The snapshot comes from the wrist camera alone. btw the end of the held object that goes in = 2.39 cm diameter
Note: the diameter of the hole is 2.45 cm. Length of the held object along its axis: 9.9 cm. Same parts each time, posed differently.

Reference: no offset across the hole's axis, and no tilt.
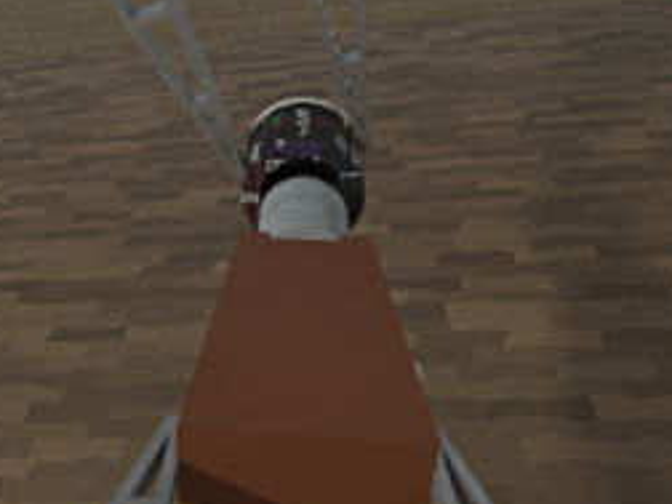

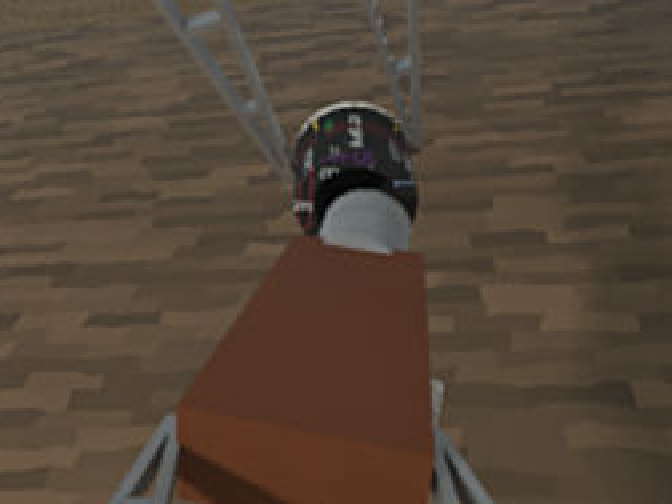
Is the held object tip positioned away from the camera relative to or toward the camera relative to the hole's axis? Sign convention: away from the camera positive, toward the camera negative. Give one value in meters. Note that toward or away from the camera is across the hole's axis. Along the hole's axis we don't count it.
0.0008
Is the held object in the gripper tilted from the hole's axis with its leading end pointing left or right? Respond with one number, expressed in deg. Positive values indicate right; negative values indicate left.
11
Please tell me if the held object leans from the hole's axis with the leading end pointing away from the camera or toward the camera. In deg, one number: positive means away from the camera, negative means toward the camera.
6
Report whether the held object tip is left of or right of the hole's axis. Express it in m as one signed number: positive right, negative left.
0.0033
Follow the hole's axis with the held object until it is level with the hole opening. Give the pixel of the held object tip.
(368, 206)
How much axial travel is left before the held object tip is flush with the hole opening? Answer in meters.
0.0075 m

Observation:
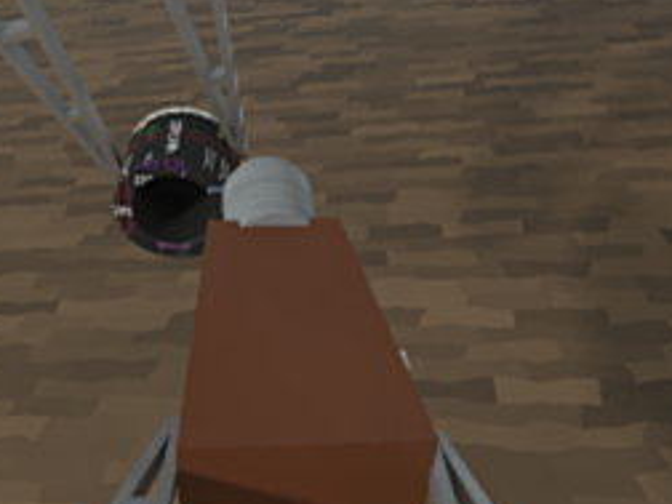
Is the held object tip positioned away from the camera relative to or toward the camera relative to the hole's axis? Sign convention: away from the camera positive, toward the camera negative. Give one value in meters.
-0.0165
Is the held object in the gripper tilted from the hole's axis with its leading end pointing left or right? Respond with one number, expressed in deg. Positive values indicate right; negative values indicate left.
-6
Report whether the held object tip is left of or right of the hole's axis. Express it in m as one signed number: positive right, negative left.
0.0246
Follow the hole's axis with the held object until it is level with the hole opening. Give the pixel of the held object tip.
(265, 175)
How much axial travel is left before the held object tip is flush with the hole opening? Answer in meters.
0.0054 m

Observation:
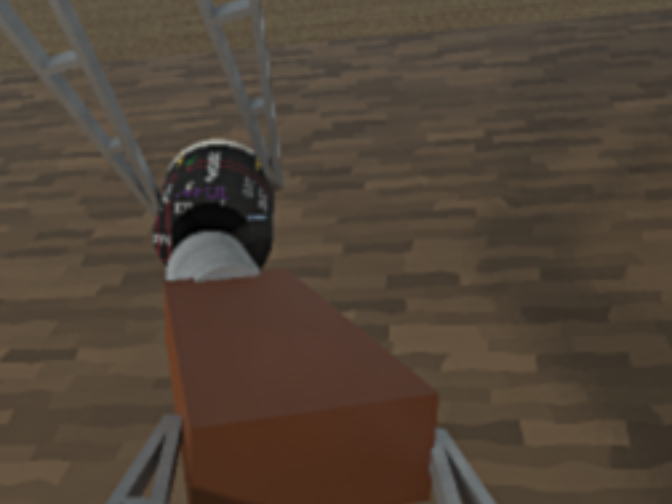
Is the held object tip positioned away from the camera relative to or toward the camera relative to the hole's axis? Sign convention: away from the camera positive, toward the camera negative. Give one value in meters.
0.0023
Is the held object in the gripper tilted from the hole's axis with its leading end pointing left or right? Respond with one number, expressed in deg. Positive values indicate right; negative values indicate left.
-15
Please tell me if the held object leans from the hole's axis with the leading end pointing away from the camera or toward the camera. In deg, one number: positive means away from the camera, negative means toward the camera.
14
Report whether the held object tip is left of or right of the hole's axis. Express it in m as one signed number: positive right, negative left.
-0.0009
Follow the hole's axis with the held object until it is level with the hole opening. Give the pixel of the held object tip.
(208, 245)
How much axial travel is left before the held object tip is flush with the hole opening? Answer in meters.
0.0106 m

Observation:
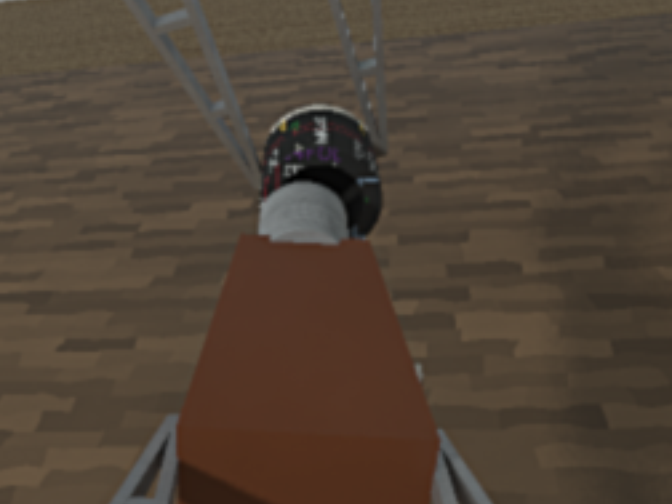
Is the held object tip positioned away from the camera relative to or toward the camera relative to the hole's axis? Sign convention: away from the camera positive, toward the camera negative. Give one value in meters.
-0.0014
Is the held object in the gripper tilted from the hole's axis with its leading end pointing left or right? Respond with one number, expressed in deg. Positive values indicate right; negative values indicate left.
0
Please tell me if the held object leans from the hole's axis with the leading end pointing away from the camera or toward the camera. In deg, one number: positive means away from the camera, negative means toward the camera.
0
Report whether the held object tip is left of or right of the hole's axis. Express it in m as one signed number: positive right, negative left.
-0.0053
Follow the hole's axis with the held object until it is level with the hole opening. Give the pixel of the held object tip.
(302, 199)
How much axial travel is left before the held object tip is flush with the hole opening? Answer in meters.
0.0077 m
